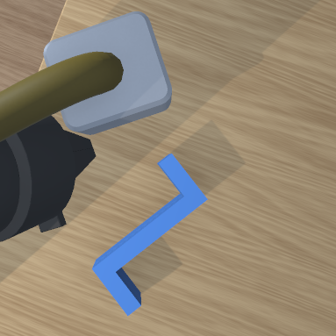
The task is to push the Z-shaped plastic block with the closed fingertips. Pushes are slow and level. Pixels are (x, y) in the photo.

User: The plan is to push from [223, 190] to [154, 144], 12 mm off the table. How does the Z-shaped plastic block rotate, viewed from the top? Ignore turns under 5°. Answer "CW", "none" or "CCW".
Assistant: CCW

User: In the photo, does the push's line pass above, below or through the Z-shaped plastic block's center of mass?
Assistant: Above it

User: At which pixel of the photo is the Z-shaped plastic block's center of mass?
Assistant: [149, 230]
